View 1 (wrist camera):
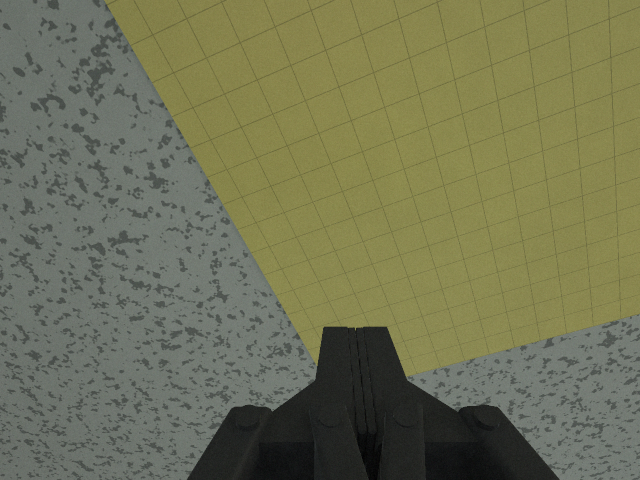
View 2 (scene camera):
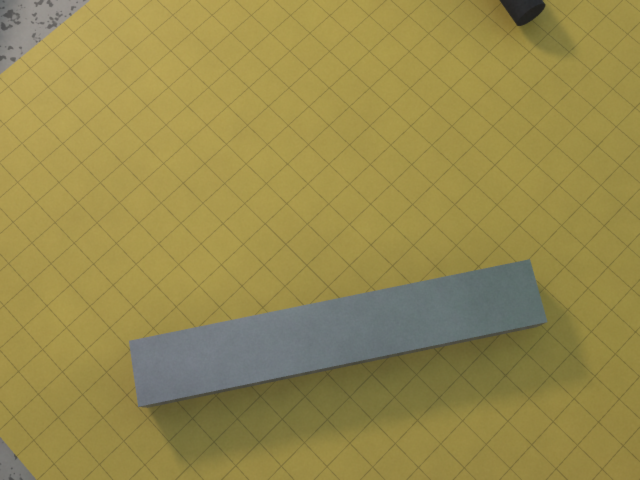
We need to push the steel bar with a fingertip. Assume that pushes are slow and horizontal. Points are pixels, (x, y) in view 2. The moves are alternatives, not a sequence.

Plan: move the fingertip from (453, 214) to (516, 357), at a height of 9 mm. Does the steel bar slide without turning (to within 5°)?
No

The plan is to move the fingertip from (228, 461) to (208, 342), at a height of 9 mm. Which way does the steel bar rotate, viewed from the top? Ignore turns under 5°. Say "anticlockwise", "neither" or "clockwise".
clockwise

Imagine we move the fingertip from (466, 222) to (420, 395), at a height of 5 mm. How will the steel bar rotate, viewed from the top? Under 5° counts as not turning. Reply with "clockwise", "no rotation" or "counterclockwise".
clockwise
